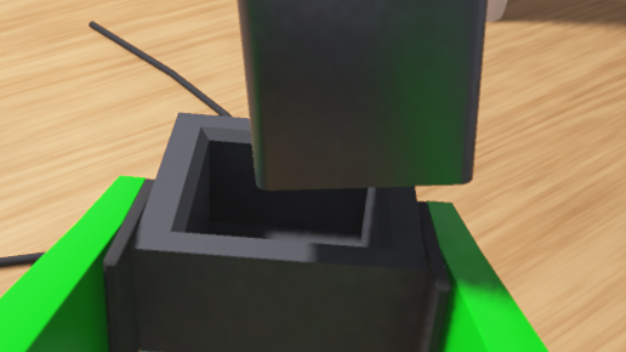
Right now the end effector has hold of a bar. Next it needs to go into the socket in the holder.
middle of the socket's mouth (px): [287, 182]
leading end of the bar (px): [362, 139]
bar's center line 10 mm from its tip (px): [361, 75]
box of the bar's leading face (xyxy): [254, 97, 475, 190]
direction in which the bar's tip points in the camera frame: [0.04, 0.80, 0.60]
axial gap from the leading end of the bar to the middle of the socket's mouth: 13.6 mm
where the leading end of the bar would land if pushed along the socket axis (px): [352, 214]
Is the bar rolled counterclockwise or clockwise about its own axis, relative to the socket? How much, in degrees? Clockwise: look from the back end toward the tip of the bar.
0.4° clockwise
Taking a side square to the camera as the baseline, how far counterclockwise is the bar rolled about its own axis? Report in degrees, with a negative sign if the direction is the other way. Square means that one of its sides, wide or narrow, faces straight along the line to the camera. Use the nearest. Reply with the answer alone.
0.9
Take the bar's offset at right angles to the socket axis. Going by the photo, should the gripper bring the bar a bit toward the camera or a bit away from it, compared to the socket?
A bit away from the camera, 8.0 mm.
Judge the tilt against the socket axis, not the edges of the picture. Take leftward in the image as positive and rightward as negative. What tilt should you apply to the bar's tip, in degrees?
7.5°
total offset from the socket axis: 13.7 mm
